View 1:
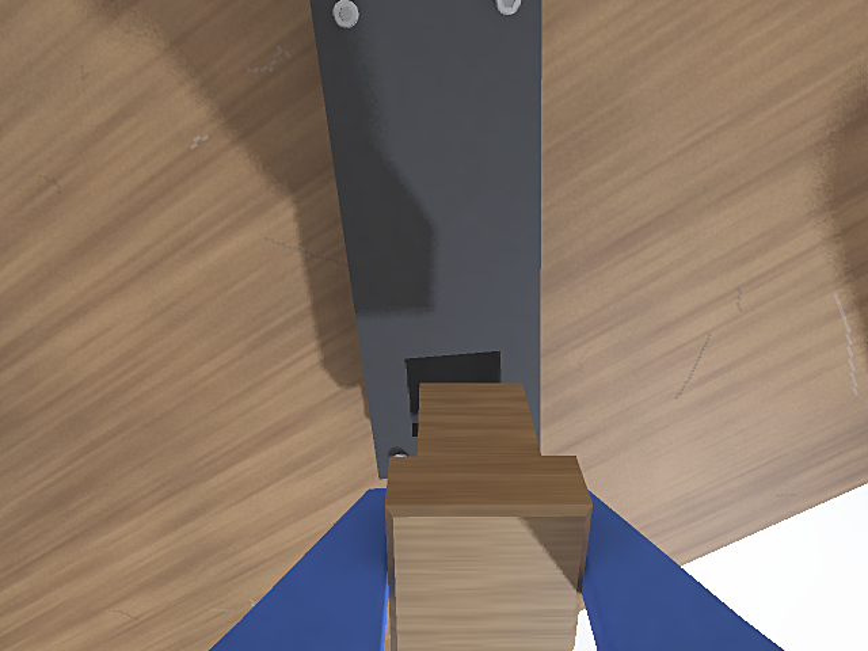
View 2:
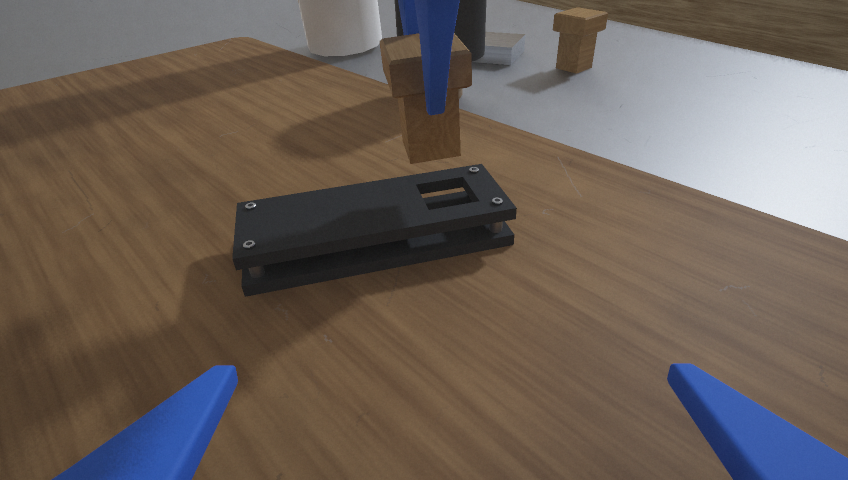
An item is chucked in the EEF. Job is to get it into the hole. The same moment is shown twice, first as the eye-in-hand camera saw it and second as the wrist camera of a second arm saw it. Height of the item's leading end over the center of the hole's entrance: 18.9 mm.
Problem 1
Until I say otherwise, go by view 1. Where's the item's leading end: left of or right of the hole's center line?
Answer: Right
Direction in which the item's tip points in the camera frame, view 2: [0.08, 0.78, 0.61]
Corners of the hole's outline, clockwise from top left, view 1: [404, 358], [500, 350], [502, 429], [412, 436]
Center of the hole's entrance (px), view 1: [454, 395]
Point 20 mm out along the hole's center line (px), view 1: [462, 454]

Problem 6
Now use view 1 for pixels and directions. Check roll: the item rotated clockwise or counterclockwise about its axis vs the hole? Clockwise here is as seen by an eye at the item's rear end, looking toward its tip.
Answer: Clockwise
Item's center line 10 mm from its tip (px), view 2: [428, 123]
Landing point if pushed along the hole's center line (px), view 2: [432, 192]

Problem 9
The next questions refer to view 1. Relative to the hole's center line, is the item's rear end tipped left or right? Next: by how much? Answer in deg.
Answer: 1° left

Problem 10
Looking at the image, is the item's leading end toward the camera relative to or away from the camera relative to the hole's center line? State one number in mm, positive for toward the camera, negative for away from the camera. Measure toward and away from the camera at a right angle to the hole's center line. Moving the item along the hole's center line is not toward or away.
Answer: 5

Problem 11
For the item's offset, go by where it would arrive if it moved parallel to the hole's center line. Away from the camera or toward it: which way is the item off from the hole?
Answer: toward
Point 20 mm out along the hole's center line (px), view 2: [446, 145]
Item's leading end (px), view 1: [469, 426]
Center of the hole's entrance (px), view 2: [446, 192]
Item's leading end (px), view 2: [430, 148]
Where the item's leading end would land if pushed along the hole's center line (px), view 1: [461, 372]
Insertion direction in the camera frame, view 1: [-0.04, -0.45, 0.89]
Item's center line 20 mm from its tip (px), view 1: [477, 498]

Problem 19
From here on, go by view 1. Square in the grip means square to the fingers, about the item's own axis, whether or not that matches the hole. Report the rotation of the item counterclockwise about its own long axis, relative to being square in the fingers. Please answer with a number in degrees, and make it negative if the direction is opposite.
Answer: 0

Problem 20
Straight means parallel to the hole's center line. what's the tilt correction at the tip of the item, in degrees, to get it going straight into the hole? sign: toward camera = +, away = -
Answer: +3°

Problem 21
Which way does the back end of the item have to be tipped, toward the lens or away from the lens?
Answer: Away from the lens
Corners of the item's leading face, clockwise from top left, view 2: [402, 141], [449, 133], [460, 155], [410, 164]
